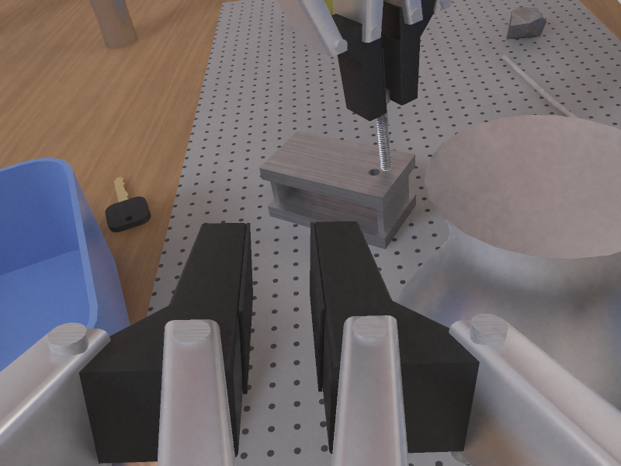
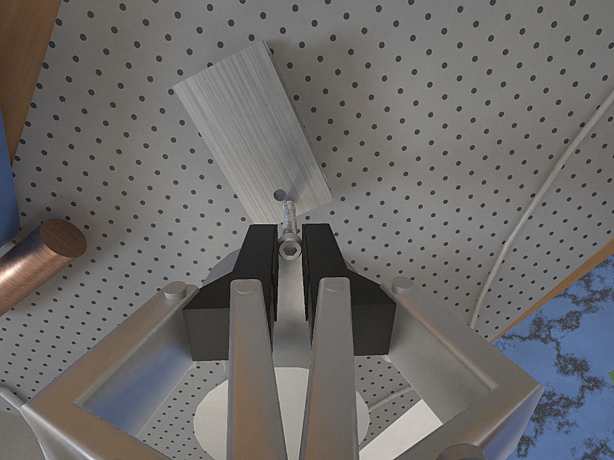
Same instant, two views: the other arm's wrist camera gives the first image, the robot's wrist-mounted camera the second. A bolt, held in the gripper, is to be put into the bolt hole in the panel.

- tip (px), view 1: x=386, y=168
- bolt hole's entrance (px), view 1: x=374, y=172
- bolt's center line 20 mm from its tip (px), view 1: x=382, y=128
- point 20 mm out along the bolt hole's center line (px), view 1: x=371, y=133
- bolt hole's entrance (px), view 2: x=280, y=195
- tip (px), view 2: x=289, y=206
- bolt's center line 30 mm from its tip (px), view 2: x=290, y=240
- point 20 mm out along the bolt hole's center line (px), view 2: x=278, y=216
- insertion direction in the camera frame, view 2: [-0.05, -0.47, 0.88]
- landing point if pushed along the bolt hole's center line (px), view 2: x=289, y=203
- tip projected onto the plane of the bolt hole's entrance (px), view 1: x=386, y=172
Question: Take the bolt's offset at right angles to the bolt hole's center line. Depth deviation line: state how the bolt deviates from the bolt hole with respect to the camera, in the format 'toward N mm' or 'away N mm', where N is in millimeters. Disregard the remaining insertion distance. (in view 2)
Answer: away 4 mm
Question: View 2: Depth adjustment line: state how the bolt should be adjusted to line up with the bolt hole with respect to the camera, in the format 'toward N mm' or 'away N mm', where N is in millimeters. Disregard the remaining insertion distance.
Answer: toward 4 mm
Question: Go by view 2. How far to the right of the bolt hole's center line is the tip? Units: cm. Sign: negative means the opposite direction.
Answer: +0.4
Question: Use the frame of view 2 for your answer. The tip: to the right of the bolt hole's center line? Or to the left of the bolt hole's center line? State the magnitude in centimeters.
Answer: right, 0.4 cm
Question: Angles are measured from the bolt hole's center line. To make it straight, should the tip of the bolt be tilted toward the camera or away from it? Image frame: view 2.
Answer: The tip should be tilted 2° toward the camera.
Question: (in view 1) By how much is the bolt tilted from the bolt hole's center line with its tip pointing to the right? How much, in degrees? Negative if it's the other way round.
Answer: +1
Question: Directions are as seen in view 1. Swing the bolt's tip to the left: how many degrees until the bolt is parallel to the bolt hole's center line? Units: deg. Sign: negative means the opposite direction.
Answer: +1
